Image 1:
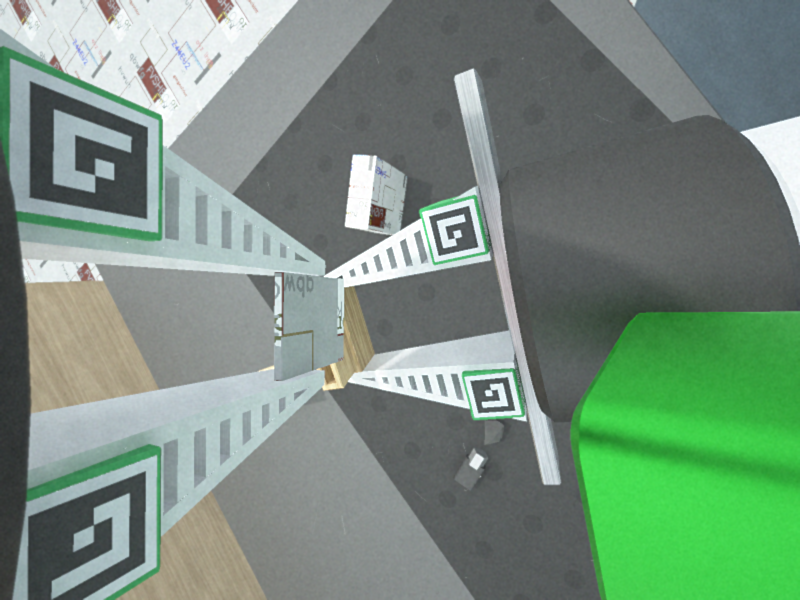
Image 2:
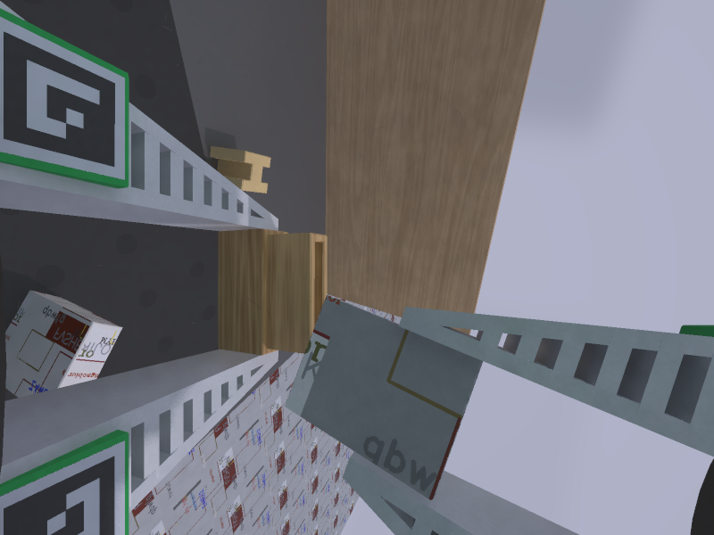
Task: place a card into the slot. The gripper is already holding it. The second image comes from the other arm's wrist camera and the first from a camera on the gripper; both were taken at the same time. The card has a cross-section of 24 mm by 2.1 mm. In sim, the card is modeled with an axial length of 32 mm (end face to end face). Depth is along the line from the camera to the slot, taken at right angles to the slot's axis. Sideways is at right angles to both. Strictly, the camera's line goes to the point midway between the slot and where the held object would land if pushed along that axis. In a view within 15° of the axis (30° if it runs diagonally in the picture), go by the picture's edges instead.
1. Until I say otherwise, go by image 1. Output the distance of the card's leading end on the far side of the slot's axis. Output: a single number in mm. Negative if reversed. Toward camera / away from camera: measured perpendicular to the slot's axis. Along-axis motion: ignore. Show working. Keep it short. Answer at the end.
Image 1: leading end at x=340, y=319, slot at x=319, y=350
Image 2: leading end at x=308, y=349, slot at x=319, y=292
Let g be the gap along the axis, d the offset away from image 1's camera, and s the offset downward in image 1
s ≈ -2.4 mm
In image 1 it looks -10.7 mm out along the axis: 0.58 g + 0.81 d + 0.01 s = -10.7
In image 2 it looks -1.8 mm out along the axis: 0.84 g + 0.46 d - 0.31 s = -1.8
Solving: g = 6.9 mm, d = -18.1 mm
Answer: -18.1
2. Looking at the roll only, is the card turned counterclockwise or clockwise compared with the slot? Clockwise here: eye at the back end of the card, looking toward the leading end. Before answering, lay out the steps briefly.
Across its leading end, its midline runs from x=340, y=359 to x=341, y=279
Matched to the slot, that would run from x=347, y=359 to x=333, y=280
So it's rolled about 12° clockwise
Answer: Clockwise
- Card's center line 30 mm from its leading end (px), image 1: x=283, y=325
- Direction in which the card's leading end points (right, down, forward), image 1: [0.29, 0.00, 0.96]
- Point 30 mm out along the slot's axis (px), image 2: x=438, y=297
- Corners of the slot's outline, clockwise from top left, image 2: x=315, y=241, x=323, y=242, x=323, y=341, x=315, y=344
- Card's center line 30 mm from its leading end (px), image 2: x=447, y=422
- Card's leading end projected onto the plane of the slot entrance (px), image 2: x=282, y=346
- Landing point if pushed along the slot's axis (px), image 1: x=348, y=312
